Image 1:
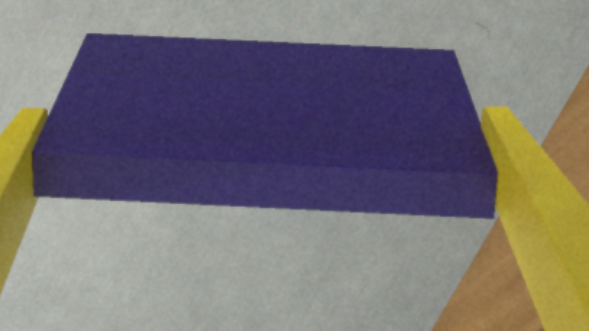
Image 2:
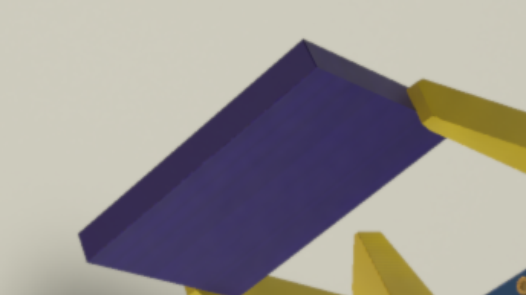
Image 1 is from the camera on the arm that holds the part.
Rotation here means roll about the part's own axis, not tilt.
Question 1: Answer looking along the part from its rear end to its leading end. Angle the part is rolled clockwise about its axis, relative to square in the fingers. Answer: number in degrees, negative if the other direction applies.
3
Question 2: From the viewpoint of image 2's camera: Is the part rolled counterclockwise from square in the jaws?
yes
